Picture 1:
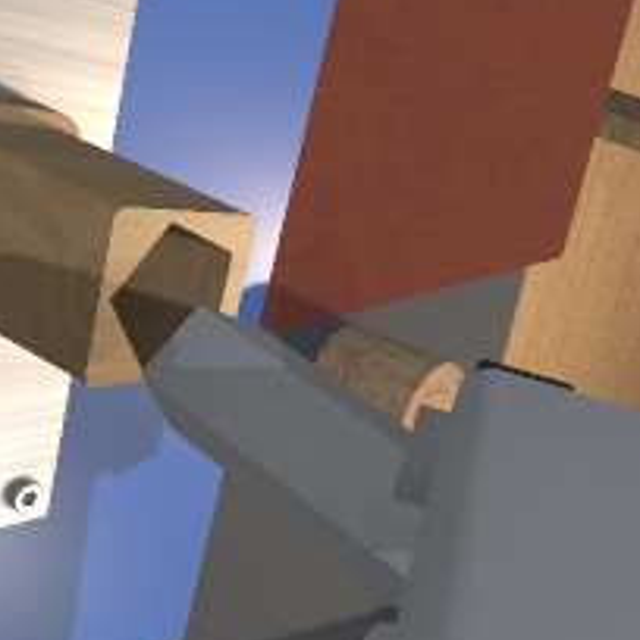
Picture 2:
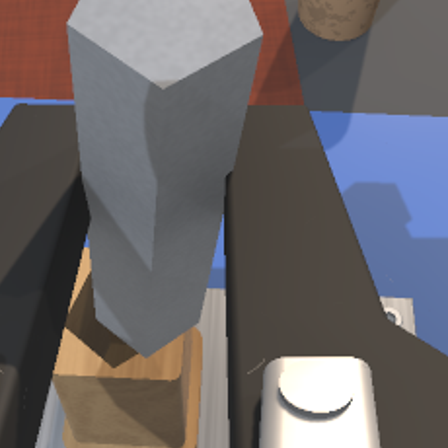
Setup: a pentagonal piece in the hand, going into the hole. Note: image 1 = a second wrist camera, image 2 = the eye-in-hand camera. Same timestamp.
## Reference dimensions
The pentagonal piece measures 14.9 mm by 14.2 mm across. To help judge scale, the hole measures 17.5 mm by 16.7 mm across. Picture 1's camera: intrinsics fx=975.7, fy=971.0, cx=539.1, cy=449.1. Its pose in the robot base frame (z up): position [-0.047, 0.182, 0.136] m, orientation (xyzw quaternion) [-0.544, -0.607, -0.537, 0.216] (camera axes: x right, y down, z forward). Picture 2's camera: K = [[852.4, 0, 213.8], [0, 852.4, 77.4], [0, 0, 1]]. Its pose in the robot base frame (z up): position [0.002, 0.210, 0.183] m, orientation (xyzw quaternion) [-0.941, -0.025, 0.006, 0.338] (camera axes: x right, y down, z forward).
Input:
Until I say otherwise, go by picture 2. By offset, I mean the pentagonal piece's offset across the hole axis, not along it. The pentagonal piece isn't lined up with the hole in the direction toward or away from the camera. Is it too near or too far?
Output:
Too near

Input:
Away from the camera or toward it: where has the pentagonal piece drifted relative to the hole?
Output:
Toward it

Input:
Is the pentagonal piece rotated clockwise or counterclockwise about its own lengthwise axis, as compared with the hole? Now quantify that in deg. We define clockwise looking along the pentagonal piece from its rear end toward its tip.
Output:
3 degrees counterclockwise

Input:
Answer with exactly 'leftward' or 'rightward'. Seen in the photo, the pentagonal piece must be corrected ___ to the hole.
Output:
leftward

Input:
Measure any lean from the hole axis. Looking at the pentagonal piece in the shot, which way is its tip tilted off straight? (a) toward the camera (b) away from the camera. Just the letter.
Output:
b

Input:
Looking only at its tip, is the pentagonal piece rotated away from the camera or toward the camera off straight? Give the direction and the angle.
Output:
Away from the camera, 7°
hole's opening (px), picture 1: (176, 297)
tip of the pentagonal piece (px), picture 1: (202, 365)
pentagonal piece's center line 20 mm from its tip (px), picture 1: (326, 457)
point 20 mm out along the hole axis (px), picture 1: (312, 365)
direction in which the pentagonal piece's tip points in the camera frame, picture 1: [-0.77, -0.51, 0.39]
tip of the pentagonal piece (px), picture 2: (148, 304)
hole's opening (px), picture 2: (121, 310)
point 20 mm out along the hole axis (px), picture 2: (109, 248)
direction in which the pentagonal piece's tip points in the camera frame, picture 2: [-0.08, 0.55, 0.83]
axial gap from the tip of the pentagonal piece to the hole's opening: 7.7 mm
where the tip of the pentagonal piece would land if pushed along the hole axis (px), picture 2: (151, 326)
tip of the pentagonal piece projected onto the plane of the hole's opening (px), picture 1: (152, 339)
